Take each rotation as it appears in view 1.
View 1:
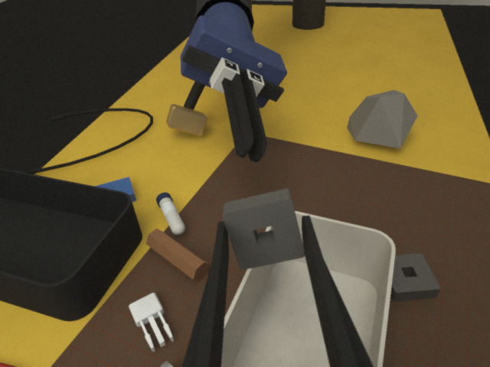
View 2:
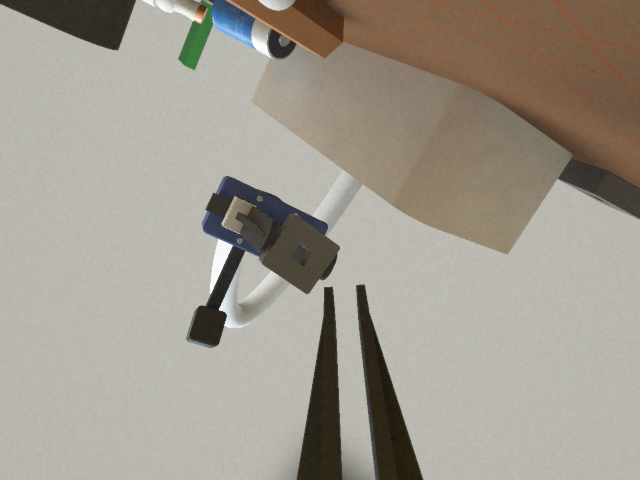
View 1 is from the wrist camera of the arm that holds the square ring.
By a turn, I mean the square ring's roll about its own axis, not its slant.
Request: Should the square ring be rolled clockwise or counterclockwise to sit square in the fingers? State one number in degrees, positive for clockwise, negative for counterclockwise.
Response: +10
